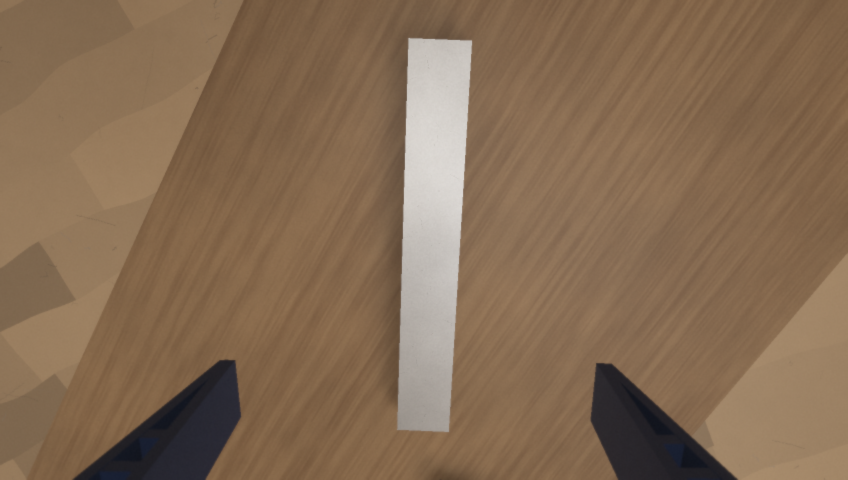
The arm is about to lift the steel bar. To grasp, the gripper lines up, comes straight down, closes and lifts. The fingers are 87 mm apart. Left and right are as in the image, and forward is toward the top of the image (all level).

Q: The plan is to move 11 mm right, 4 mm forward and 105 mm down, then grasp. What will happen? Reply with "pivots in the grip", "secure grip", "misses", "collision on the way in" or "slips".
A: secure grip

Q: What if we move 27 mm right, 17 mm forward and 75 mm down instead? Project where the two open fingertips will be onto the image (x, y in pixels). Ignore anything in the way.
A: (376, 240) and (609, 241)
